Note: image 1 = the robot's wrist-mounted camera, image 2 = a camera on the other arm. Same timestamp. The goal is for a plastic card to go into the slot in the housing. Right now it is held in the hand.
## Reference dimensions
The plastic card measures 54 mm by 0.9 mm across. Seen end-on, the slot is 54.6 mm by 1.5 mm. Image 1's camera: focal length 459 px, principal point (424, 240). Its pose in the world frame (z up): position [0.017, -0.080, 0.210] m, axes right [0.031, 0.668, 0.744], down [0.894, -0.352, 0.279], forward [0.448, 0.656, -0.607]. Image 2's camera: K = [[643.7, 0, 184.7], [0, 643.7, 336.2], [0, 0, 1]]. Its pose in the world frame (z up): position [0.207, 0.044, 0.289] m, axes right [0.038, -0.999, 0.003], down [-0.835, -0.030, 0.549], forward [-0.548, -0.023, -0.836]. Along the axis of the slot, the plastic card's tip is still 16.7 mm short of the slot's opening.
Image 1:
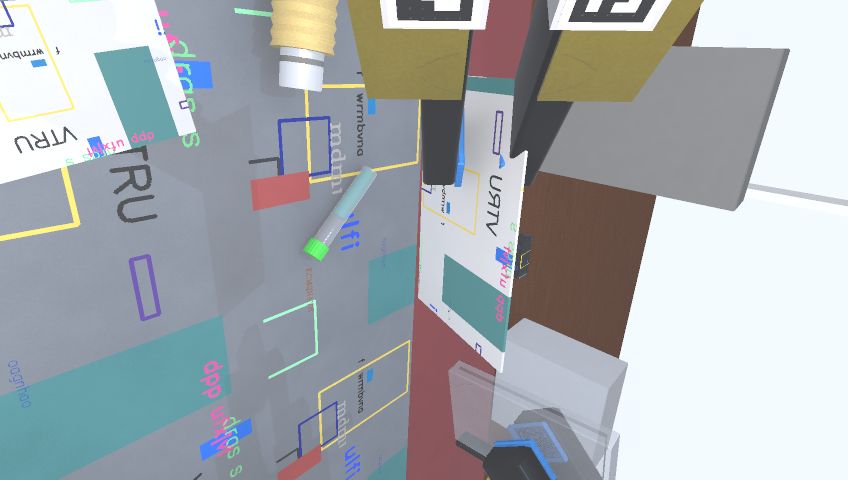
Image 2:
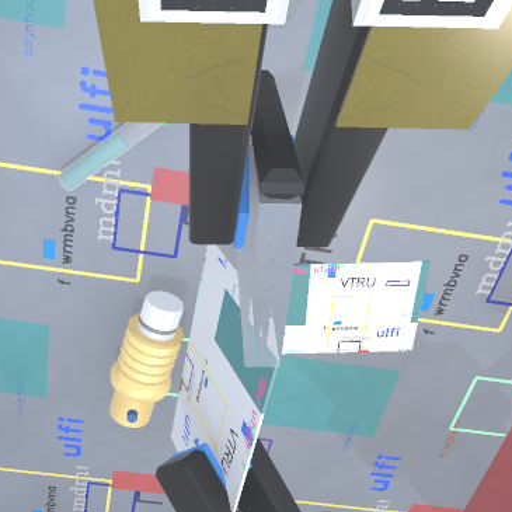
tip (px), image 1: (454, 330)
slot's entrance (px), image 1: (525, 398)
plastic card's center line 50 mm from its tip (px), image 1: (463, 195)
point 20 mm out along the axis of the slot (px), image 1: (524, 350)
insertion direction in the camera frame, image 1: [0.10, 0.90, 0.42]
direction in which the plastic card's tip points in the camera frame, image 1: [-0.03, 0.93, 0.36]
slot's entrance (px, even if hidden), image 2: (253, 285)
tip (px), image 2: (243, 280)
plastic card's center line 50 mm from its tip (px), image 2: (212, 412)
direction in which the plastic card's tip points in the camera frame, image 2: [0.15, -0.82, -0.56]
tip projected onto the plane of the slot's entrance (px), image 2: (247, 228)
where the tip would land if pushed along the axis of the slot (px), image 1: (458, 367)
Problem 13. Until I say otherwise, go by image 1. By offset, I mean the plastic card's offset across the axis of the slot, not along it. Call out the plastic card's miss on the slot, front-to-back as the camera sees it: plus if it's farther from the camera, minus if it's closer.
+16.0 mm
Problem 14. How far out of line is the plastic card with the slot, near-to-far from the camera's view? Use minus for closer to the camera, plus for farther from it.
+16.0 mm
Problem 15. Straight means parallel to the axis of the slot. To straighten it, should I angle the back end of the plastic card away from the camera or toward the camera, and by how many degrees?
Toward the camera, 4.4 degrees
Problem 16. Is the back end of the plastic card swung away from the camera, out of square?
Yes
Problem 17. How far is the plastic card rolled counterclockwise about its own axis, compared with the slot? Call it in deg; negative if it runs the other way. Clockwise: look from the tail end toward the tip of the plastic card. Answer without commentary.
-20.5
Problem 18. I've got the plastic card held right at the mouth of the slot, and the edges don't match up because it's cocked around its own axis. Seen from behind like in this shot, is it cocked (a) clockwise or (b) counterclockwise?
a
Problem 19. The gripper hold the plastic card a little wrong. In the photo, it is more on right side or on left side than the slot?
Left side
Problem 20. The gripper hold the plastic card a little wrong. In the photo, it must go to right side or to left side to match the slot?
Right side
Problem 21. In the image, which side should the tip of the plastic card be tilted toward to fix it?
Right
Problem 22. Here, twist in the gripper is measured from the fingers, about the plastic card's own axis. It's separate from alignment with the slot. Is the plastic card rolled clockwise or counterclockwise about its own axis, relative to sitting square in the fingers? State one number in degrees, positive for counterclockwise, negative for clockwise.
+29.9
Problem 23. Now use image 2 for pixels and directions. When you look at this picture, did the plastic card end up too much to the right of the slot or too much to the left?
left
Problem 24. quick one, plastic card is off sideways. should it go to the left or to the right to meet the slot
to the right
